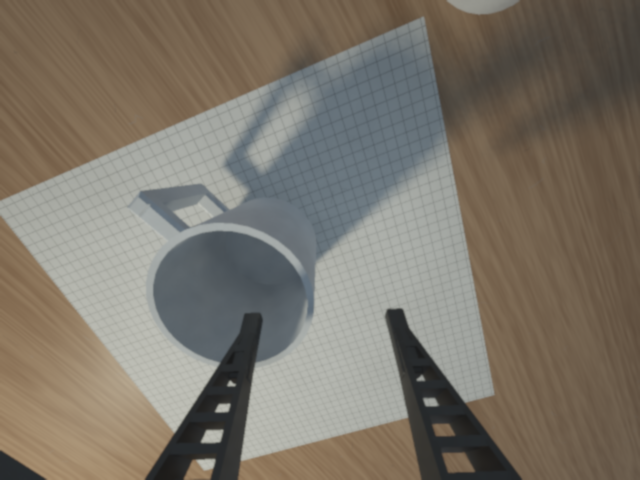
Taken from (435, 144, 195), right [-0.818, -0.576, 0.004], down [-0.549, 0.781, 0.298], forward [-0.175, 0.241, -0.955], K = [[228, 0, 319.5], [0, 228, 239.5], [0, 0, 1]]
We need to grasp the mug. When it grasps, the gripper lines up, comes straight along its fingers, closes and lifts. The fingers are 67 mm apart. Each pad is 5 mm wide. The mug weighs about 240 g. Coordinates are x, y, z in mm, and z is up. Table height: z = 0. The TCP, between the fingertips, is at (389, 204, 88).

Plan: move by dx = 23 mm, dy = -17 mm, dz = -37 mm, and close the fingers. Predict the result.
It's held firmly, and lifts cleanly.

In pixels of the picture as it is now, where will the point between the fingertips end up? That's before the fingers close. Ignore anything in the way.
(309, 245)

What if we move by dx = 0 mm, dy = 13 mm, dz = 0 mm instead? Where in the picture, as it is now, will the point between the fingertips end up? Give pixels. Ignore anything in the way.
(310, 330)

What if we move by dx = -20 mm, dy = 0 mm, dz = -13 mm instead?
(350, 317)

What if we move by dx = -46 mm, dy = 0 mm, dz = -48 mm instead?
(370, 305)

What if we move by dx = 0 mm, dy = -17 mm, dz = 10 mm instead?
(344, 301)

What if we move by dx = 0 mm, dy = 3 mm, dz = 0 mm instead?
(320, 318)

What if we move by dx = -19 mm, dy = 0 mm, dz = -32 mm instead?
(344, 299)

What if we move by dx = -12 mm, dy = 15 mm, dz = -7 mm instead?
(325, 335)
